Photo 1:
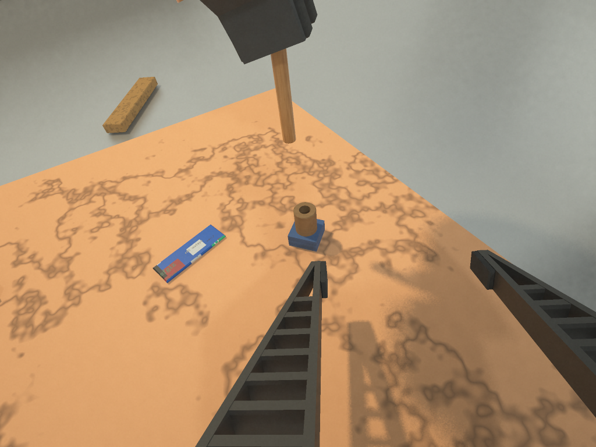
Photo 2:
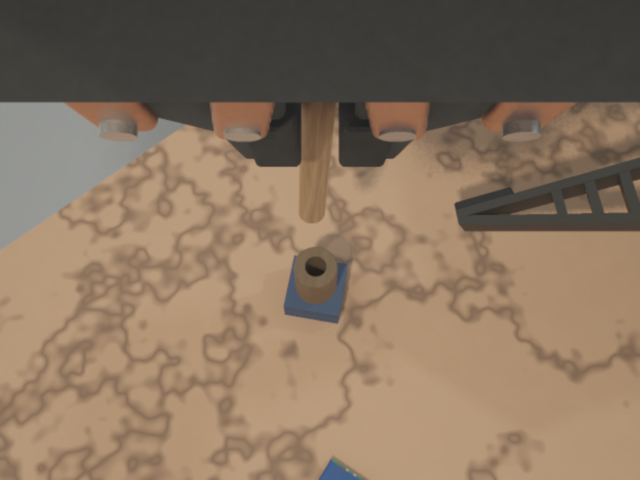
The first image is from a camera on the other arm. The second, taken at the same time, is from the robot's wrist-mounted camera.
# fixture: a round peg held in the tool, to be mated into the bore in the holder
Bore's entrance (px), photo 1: (304, 209)
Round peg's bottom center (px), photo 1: (289, 139)
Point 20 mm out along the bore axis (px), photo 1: (302, 182)
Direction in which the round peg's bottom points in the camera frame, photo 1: [0.08, 0.63, 0.77]
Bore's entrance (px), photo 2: (315, 266)
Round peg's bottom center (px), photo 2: (311, 211)
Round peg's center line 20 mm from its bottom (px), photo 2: (314, 166)
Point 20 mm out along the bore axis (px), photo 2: (315, 238)
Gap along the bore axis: 4.44 cm
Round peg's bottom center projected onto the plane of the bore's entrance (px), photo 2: (313, 280)
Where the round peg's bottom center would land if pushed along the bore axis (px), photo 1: (297, 208)
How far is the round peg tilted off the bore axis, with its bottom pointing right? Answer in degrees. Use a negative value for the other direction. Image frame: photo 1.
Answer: 1
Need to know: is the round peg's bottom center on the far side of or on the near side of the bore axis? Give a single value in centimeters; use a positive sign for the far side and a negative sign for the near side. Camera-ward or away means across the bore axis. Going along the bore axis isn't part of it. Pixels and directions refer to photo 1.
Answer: 0.15
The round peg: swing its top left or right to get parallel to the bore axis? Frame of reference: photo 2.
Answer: Left
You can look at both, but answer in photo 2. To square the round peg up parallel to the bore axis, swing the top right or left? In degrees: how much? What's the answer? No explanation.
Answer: 2° left
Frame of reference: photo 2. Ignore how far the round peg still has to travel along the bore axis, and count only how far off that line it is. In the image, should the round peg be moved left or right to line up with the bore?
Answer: Right
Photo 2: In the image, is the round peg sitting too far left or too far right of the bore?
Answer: Left
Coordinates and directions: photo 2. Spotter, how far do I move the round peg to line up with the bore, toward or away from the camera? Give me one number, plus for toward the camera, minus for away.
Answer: -4.2 mm
